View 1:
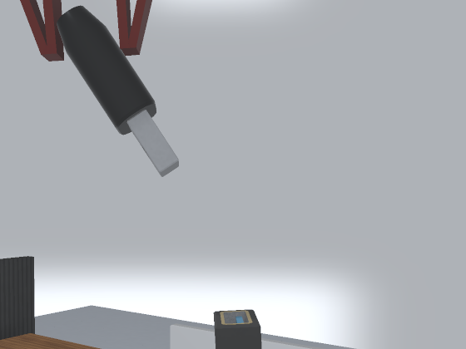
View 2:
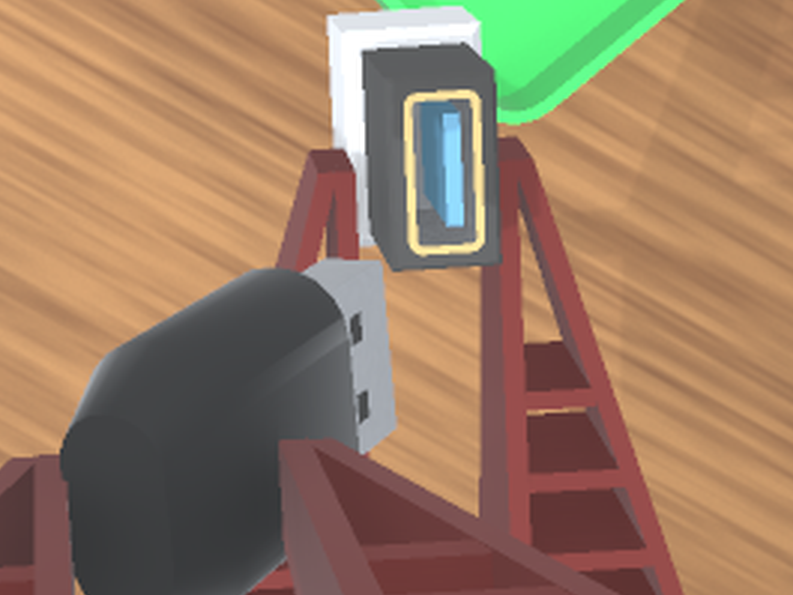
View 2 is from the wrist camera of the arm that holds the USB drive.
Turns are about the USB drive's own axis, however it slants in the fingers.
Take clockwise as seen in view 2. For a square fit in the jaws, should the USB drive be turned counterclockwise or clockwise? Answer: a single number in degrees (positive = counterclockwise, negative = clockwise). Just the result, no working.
-2
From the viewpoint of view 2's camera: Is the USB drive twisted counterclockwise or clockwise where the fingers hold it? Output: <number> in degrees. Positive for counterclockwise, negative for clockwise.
+2
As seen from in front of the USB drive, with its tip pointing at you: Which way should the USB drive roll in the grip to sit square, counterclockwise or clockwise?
Counterclockwise
